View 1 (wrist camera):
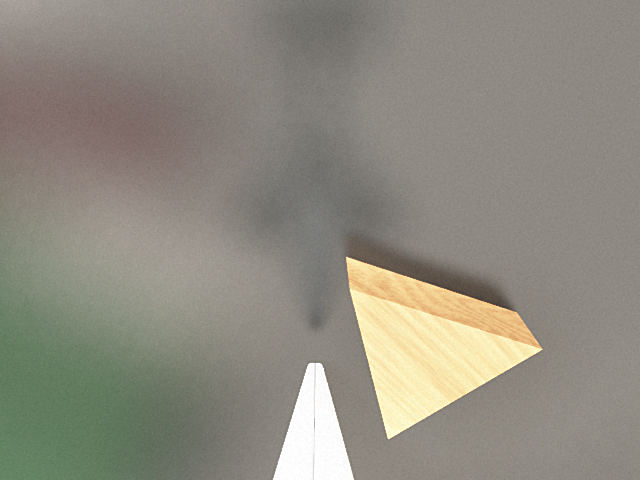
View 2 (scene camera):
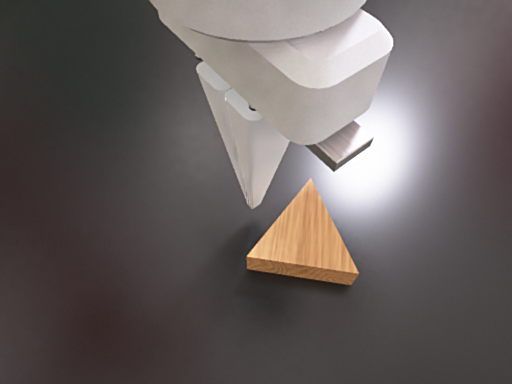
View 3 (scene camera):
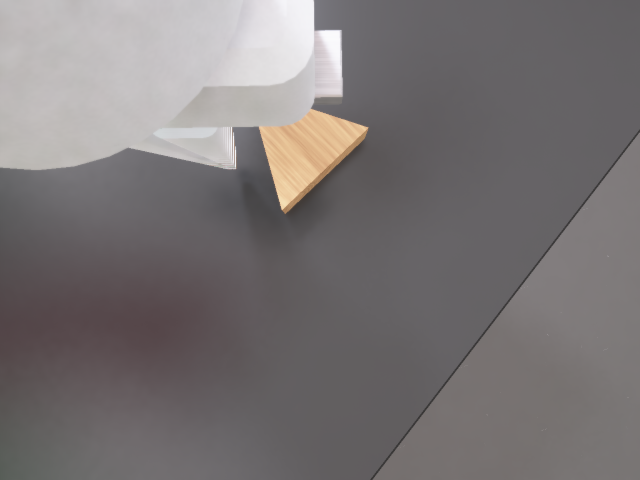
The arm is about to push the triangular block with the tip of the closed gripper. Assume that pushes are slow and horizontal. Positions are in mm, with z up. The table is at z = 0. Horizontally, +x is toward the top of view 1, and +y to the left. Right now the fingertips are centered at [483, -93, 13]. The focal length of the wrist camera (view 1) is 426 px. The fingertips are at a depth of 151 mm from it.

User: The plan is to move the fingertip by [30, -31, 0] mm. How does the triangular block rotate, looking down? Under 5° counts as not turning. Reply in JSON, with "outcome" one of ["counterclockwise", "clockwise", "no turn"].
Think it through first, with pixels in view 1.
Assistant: The push goes from [315, 368] to [409, 298].
In view 1, it goes mostly right.
The center of mass is at [420, 344]. Projected to the push's height, it's at [422, 349].
The push's line passes above the center of mass.
Pushing right, above the center of mass, turns it clockwise.
Answer: {"outcome": "clockwise"}

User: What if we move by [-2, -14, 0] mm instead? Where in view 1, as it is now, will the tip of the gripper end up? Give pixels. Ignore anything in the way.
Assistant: [354, 373]

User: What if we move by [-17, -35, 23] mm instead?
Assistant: [420, 458]
